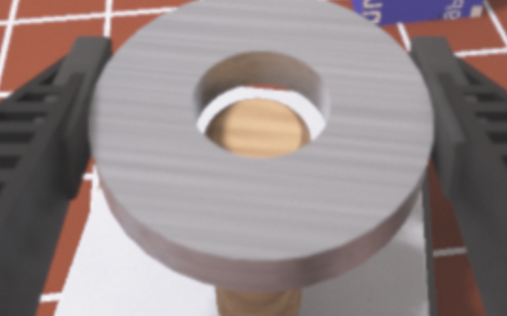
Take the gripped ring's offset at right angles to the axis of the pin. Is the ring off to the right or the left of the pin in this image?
The right

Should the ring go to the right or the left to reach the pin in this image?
The left
